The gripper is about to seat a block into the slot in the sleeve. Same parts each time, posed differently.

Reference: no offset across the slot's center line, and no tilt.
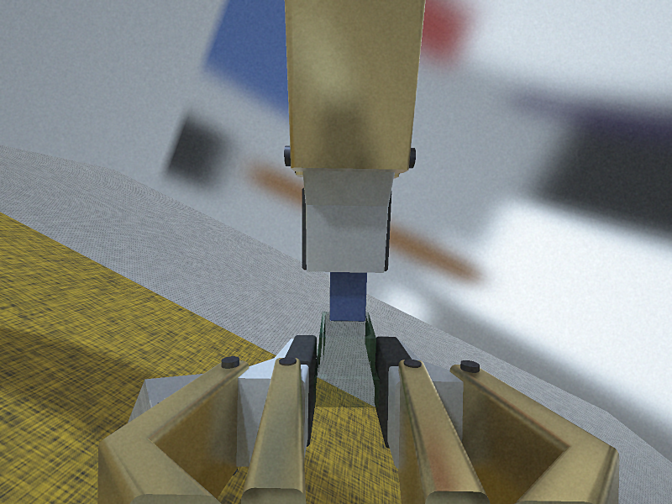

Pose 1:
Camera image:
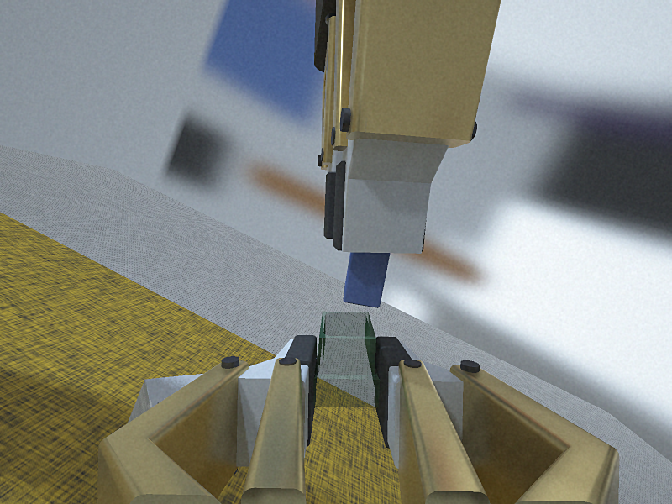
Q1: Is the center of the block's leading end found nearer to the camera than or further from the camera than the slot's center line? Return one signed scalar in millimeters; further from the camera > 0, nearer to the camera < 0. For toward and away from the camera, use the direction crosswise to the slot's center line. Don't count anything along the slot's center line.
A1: -1.9
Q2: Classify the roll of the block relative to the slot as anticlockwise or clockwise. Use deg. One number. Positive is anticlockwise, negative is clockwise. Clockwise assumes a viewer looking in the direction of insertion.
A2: -3
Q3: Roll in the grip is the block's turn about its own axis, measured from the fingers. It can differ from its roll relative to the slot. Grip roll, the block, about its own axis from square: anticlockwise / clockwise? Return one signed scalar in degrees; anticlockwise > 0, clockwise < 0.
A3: -12
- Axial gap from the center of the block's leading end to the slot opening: 10.5 mm

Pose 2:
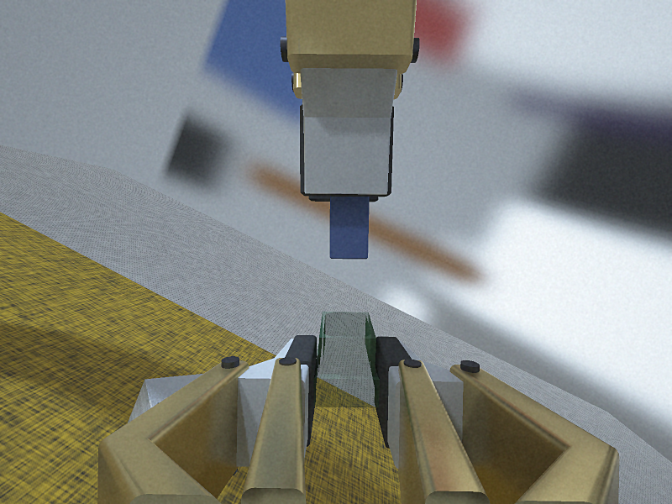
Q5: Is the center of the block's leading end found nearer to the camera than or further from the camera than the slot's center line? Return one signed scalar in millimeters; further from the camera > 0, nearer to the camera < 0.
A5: -2.3
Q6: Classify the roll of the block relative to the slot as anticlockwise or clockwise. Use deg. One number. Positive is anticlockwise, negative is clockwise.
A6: 0
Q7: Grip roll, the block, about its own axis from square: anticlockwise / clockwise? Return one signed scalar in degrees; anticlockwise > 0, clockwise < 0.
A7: 0
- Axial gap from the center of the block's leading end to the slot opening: 25.1 mm

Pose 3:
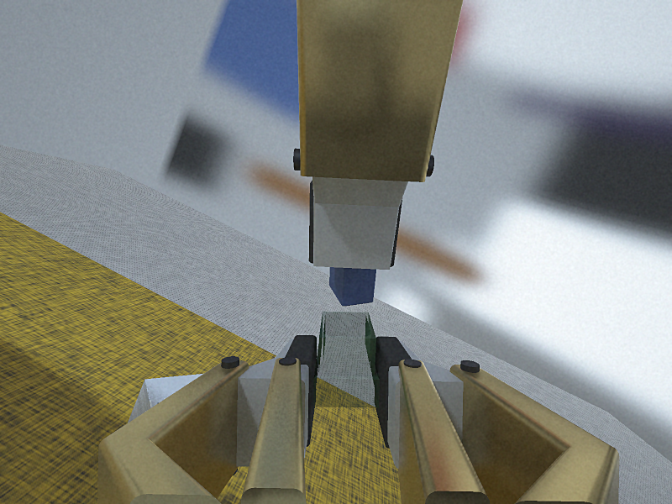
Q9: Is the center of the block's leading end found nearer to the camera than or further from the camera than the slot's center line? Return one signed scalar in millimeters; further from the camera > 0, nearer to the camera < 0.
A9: 5.8
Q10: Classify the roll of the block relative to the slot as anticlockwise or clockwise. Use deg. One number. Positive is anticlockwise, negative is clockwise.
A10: 18
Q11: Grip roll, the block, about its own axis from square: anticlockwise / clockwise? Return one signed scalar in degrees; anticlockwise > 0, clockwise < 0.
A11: 18
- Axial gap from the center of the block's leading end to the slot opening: 9.3 mm

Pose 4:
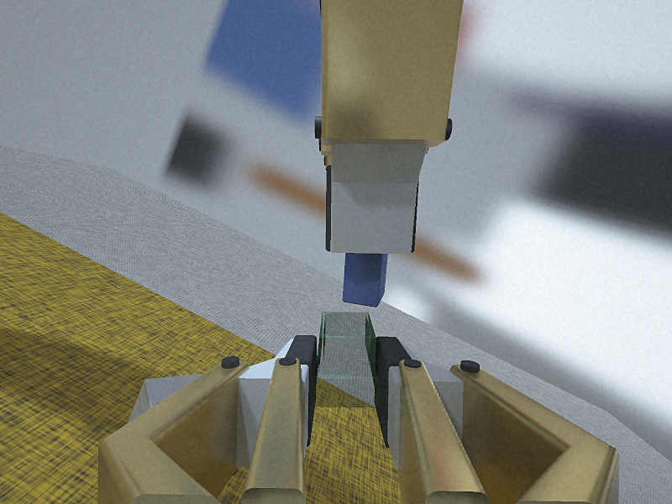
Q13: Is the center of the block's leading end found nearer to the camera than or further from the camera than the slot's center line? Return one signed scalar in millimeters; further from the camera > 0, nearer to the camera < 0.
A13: -0.3
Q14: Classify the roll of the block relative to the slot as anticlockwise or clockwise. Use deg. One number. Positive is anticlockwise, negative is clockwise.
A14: -17
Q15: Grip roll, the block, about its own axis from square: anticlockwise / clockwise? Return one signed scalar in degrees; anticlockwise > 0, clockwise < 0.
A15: -17
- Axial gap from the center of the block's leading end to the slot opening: 10.0 mm

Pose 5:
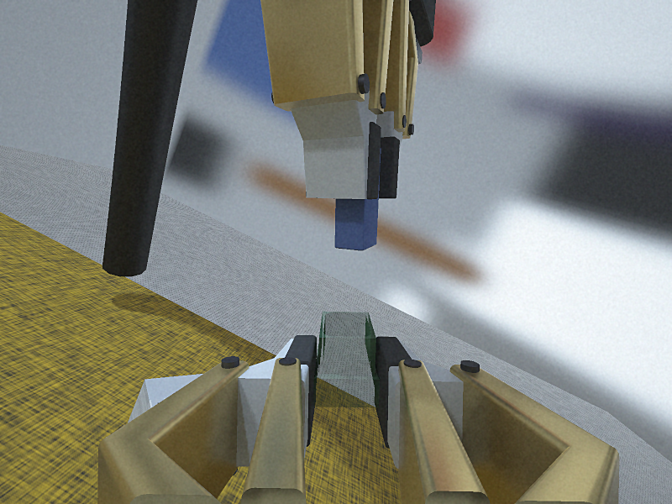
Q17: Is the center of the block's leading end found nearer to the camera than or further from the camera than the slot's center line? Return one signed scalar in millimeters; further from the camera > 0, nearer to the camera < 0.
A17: 16.9
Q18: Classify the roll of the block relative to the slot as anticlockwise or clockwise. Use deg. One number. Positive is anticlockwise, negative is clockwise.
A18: -26
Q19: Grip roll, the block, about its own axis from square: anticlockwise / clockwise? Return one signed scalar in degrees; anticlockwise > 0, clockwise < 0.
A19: 0
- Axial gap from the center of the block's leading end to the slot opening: 25.7 mm

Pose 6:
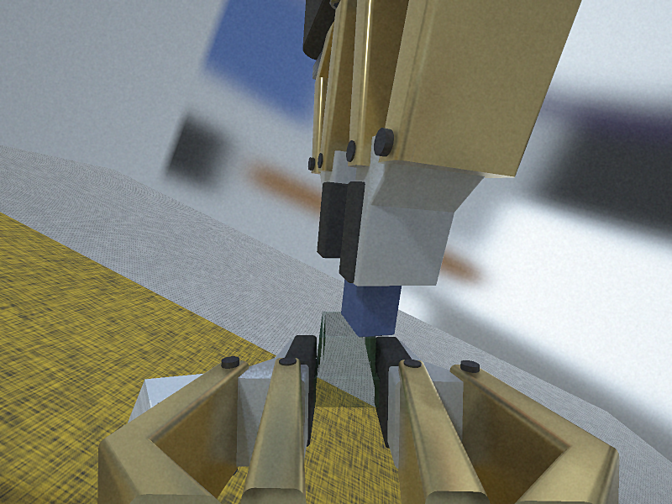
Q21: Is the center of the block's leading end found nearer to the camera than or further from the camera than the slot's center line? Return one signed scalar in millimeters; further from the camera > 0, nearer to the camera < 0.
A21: -11.2
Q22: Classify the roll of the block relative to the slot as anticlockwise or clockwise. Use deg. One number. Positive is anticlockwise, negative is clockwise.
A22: 18
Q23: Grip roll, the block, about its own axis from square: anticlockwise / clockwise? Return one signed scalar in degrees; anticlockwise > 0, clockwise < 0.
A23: 0
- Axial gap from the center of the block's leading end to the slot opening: 5.0 mm

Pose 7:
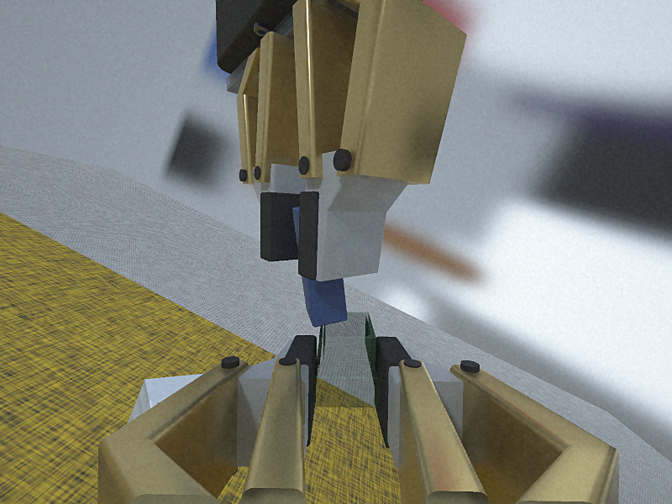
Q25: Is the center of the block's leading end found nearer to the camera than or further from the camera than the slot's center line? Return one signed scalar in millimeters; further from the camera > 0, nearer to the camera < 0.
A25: -0.3
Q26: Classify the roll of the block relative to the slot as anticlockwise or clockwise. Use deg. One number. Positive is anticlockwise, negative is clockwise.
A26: 14
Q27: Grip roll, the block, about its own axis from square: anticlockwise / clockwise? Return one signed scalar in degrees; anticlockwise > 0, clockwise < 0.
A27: -23
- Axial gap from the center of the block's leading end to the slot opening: 3.2 mm
